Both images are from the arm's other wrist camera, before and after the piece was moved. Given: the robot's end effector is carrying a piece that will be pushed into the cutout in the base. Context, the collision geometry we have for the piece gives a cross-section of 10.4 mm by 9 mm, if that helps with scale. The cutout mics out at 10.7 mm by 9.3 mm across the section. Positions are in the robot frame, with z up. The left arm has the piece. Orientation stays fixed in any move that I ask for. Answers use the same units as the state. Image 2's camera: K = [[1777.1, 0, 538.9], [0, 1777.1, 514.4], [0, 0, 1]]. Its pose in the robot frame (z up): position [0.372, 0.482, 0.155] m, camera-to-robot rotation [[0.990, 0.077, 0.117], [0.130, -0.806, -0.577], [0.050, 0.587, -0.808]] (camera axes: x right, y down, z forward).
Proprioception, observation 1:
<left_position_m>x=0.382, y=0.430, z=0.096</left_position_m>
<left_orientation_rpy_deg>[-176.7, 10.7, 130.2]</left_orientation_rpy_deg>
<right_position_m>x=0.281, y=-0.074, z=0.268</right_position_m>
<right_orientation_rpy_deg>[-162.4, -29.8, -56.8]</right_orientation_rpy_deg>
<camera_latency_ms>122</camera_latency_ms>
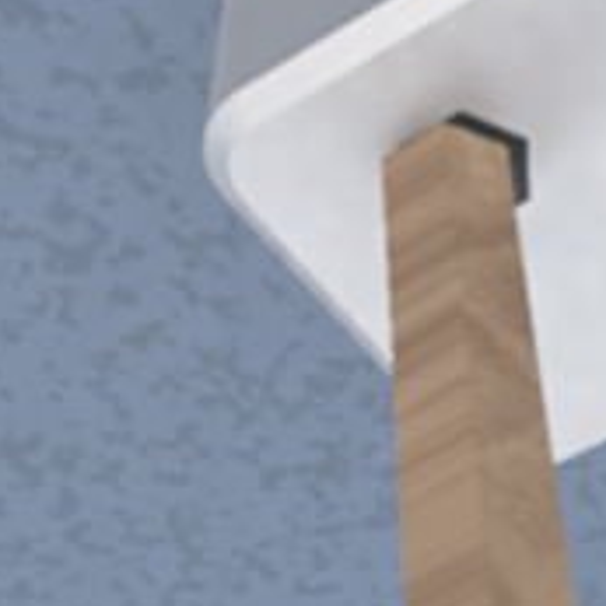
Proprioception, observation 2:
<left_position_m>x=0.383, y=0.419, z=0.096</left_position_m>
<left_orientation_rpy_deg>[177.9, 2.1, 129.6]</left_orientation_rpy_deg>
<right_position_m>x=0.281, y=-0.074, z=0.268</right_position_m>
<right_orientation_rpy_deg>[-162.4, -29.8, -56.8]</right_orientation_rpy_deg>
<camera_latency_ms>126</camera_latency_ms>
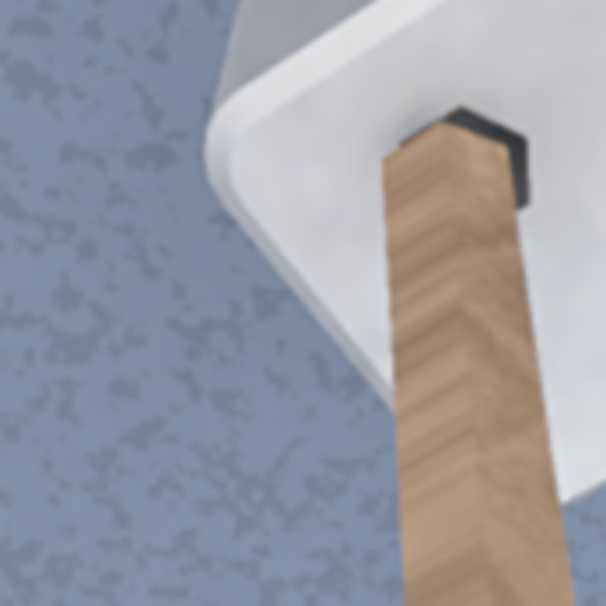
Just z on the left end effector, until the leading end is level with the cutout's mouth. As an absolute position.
x=0.383, y=0.419, z=0.095
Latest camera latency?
126 ms
